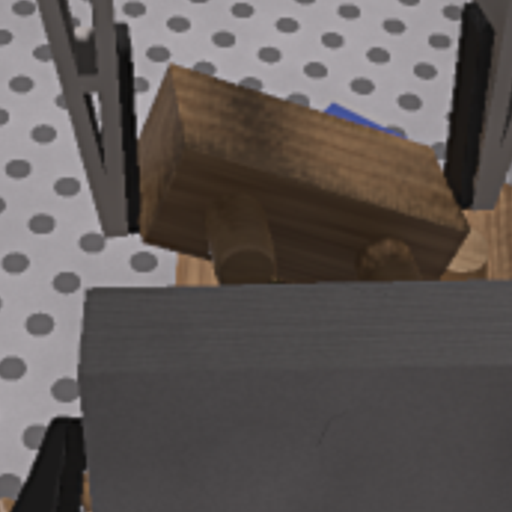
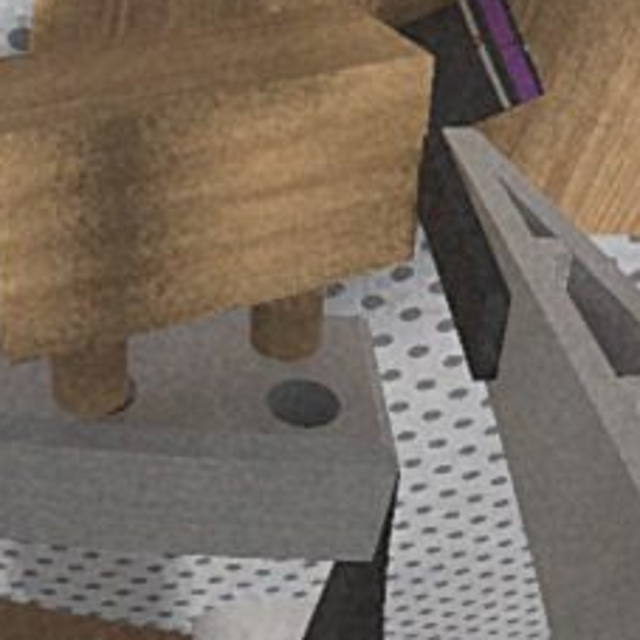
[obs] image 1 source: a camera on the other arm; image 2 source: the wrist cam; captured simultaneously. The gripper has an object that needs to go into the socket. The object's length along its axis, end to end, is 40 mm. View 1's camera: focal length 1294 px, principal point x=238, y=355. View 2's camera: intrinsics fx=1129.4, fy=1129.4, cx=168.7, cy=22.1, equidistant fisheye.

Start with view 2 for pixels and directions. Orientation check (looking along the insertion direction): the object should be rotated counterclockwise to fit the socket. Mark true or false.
False
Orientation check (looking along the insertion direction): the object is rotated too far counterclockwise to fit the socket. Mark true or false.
True
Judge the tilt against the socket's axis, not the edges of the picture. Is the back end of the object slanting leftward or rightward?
It slants leftward.
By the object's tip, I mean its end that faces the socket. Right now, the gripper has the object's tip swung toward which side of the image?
Right
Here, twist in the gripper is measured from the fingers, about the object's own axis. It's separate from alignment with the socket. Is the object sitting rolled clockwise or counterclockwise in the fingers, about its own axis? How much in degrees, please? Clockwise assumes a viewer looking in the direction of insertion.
23 deg counterclockwise
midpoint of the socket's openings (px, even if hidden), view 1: x=343, y=320
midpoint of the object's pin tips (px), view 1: x=326, y=293
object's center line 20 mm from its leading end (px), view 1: x=303, y=216
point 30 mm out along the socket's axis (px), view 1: x=324, y=203
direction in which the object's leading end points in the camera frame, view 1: [0.13, 0.63, -0.76]
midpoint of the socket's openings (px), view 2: x=202, y=397
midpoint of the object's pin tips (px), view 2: x=191, y=368
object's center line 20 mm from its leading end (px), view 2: x=190, y=227
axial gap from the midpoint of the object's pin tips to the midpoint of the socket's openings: 5 mm
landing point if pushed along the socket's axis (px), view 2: x=186, y=400
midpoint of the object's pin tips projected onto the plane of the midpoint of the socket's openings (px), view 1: x=329, y=315
